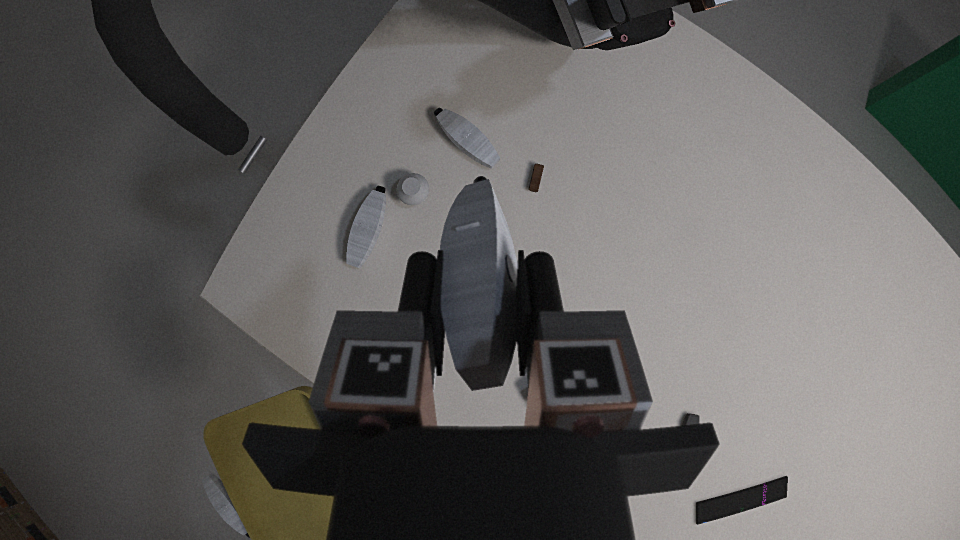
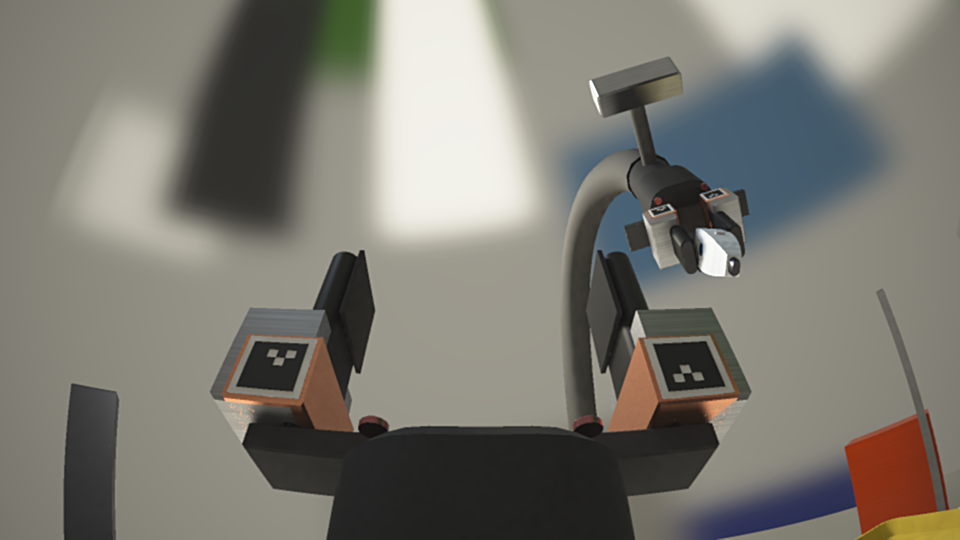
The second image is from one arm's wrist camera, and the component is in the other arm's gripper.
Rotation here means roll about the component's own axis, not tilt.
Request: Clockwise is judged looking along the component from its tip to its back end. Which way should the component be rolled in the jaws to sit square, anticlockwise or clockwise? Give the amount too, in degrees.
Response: anticlockwise, 19°

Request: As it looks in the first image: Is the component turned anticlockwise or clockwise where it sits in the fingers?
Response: anticlockwise
